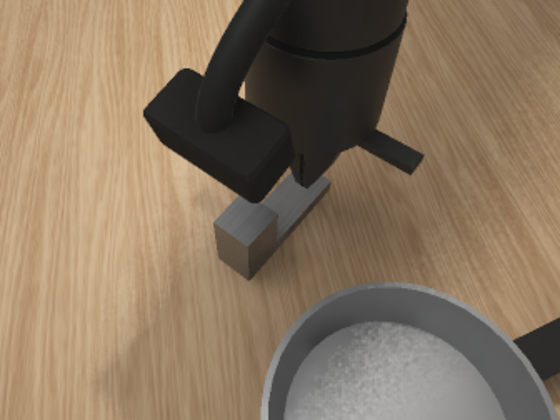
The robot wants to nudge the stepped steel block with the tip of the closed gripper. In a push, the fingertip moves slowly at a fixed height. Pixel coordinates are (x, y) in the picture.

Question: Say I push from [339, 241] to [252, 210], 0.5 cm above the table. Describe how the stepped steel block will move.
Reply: It slides, and turns counterclockwise by about 50° (seen from above).
